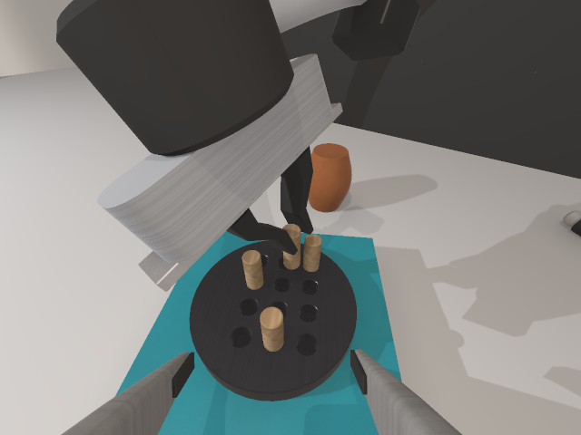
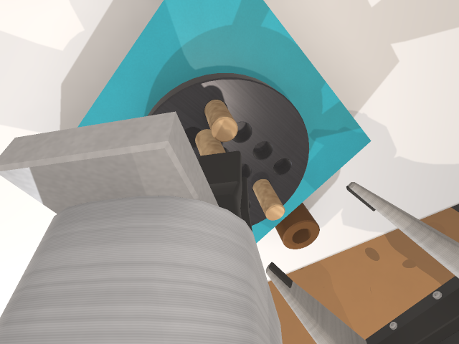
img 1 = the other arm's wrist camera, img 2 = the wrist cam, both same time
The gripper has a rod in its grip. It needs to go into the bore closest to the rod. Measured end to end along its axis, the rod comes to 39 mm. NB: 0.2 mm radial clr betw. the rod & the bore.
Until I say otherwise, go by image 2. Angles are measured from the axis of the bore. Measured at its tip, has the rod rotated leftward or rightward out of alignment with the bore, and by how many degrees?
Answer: Leftward, 5°
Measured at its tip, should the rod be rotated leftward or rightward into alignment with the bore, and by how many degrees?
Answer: Rightward, 5°
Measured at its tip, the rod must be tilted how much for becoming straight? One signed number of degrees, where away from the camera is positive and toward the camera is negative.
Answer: +7°
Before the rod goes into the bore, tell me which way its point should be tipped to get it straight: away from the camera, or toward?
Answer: Away
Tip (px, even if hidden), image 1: [291, 262]
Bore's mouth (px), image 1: [285, 262]
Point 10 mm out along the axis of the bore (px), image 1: [285, 254]
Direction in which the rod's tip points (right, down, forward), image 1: [0.01, 0.66, 0.75]
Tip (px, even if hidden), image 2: [205, 138]
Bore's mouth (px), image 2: [193, 137]
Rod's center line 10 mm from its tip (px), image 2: [210, 147]
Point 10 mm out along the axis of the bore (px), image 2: [194, 145]
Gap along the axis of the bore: 5.4 mm
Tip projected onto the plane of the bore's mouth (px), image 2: [204, 134]
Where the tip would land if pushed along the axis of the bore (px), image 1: [291, 267]
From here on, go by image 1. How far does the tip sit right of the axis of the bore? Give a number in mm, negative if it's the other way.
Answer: 4.9
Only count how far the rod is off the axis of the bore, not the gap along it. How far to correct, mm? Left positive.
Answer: 4.9 mm
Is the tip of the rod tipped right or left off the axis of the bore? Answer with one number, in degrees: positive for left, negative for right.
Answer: -1
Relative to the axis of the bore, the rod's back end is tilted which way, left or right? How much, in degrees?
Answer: 1° left
